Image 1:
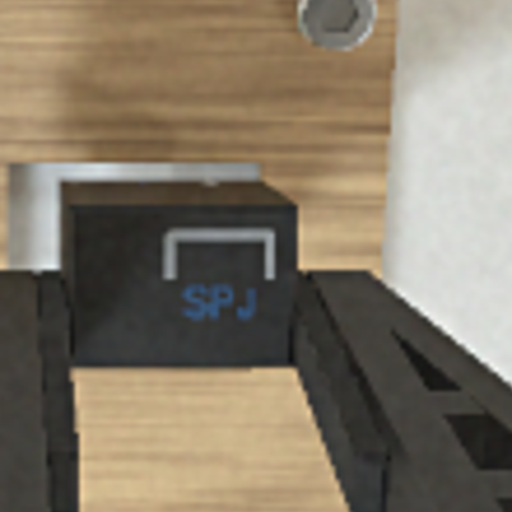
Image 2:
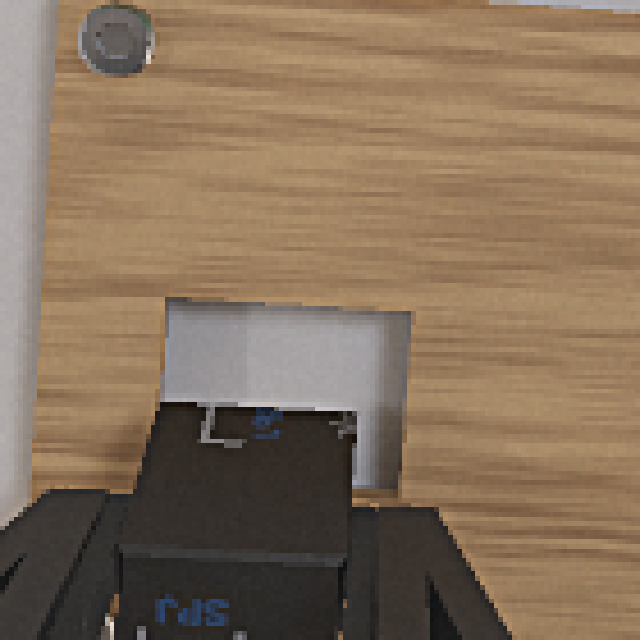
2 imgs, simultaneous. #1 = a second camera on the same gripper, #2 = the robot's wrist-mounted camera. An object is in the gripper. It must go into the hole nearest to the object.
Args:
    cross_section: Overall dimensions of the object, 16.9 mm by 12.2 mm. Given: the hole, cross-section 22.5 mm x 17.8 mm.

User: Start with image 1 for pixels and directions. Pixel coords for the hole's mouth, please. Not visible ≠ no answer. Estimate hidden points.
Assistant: x=132, y=259
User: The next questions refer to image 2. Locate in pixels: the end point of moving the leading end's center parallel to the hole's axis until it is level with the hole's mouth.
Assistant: x=262, y=436
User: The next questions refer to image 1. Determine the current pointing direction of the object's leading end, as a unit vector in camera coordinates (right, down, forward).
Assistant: [0.00, -0.12, 0.99]
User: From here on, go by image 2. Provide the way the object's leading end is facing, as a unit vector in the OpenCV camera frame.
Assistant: [-0.04, -0.29, 0.96]
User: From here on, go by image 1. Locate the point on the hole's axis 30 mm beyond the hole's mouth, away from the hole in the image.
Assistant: x=158, y=394
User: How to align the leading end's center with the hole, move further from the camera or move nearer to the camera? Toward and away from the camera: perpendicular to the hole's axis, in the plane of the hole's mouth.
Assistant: further
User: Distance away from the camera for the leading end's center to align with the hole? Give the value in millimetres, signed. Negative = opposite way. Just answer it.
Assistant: 3
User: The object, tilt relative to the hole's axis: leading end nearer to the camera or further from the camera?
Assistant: further
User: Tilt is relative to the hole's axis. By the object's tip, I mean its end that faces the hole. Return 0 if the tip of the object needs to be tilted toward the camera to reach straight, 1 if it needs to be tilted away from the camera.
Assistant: 0
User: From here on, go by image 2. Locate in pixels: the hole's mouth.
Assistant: x=283, y=399
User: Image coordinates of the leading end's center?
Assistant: x=256, y=466
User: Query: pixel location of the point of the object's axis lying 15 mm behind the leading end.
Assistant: x=237, y=571
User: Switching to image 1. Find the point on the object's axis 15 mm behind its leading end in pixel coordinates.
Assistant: x=174, y=275
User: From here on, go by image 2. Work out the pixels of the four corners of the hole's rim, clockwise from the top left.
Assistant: x=164, y=296, x=413, y=311, x=398, y=501, x=152, y=487
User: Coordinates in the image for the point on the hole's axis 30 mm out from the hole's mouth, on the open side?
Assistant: x=256, y=532
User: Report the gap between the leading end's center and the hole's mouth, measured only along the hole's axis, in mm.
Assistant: 7
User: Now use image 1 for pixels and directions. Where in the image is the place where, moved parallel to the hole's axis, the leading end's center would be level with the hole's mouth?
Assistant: x=151, y=222
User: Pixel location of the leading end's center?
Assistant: x=158, y=249
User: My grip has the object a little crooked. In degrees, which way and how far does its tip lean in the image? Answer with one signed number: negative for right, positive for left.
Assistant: 3°
